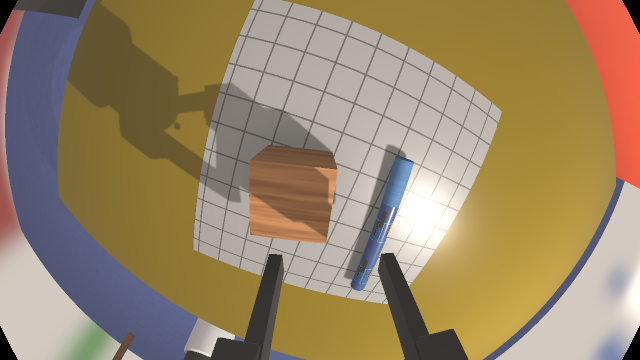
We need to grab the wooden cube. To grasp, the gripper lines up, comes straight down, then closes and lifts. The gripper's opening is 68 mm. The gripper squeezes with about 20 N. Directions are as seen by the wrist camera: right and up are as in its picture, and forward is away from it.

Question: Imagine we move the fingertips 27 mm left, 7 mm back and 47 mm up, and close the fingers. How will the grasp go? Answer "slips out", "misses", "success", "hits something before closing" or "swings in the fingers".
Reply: success

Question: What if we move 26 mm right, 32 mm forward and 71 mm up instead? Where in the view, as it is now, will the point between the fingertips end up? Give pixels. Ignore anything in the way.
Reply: (361, 164)

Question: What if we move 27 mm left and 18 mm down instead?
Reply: (294, 285)

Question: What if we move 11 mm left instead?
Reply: (316, 263)

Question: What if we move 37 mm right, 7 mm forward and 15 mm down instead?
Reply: (378, 275)

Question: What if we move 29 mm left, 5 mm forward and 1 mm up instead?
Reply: (291, 258)

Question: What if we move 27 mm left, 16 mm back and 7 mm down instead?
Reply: (290, 280)

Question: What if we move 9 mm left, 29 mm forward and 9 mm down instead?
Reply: (319, 260)
